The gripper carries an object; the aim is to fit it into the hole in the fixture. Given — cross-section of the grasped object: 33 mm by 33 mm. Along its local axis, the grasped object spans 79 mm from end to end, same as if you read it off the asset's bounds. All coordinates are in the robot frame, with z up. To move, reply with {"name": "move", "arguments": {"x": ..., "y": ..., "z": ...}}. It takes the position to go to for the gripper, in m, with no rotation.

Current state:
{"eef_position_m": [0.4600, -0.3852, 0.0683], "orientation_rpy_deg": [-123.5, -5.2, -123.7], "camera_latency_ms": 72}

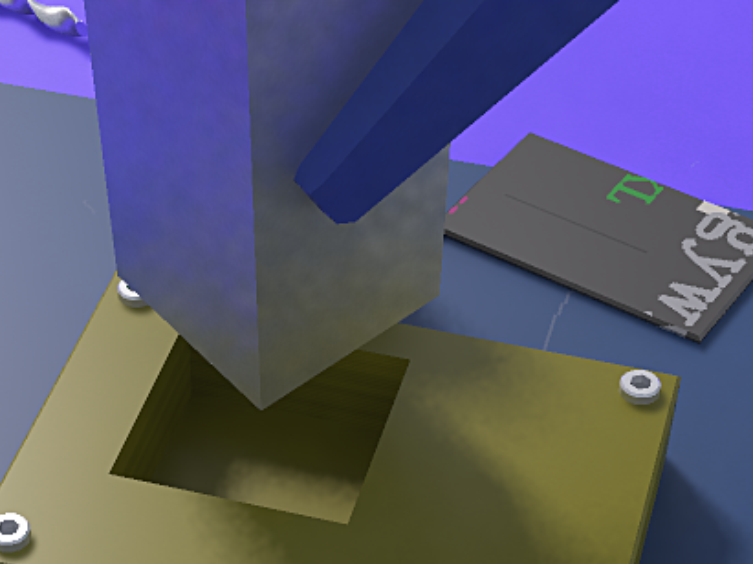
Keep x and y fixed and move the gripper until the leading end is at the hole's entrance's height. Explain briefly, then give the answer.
Now at [0.4600, -0.3852, 0.0683]
Move by [0.0000, 0.0000, -0.0167]
x: 0.4600 + 0.0000 = 0.4600
y: -0.3852 + 0.0000 = -0.3852
z: 0.0683 - 0.0167 = 0.0516
So: {"name": "move", "arguments": {"x": 0.4600, "y": -0.3852, "z": 0.0516}}
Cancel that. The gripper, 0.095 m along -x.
{"name": "move", "arguments": {"x": 0.3650, "y": -0.3852, "z": 0.0683}}
